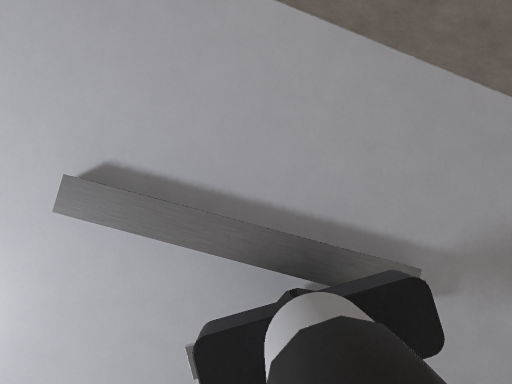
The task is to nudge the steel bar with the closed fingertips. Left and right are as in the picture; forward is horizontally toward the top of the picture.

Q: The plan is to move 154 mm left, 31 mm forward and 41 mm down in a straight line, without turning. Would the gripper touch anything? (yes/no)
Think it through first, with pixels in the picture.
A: Path of the gripper's tip: (293, 297) to (102, 250)
Height above the table: 8 mm to -33 mm
After 33 mm, a finger hits the table at (246, 279).
Answer: yes
